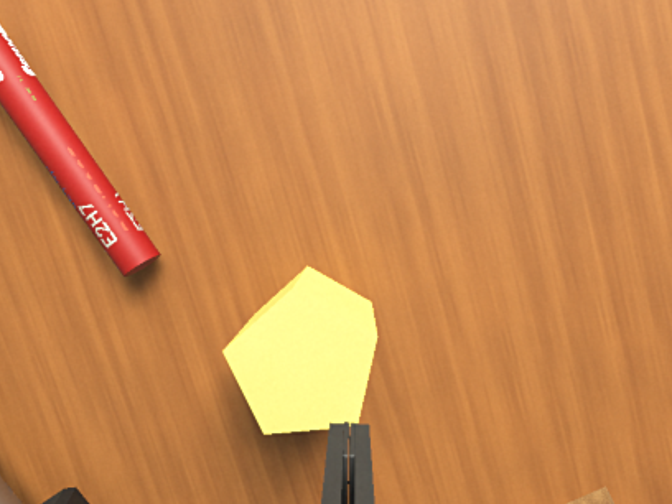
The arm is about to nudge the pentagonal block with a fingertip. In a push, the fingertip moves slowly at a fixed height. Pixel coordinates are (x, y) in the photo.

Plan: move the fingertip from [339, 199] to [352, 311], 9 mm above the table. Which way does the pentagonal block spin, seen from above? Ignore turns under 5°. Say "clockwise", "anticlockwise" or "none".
clockwise
